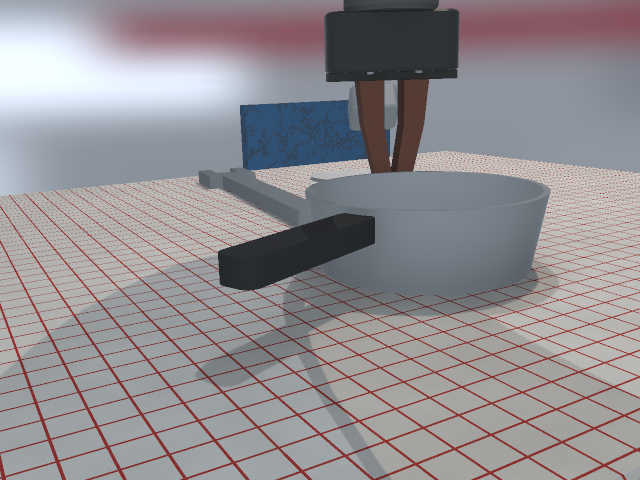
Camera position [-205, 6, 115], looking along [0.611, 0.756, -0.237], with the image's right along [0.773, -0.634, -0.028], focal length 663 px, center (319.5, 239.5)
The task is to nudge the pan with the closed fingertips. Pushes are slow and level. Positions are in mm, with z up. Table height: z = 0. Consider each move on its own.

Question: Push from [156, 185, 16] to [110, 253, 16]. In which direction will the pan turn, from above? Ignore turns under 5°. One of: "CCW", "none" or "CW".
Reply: none

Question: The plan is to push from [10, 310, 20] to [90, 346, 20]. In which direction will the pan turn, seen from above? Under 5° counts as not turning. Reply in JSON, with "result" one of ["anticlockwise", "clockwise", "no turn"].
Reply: {"result": "clockwise"}

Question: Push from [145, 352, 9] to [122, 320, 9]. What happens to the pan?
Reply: It slides along with almost no turn.

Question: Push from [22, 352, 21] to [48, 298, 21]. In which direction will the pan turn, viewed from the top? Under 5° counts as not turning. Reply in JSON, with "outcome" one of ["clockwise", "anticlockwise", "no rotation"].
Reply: {"outcome": "anticlockwise"}

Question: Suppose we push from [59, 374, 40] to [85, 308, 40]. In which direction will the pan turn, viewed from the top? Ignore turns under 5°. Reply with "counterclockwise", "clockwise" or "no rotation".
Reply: no rotation
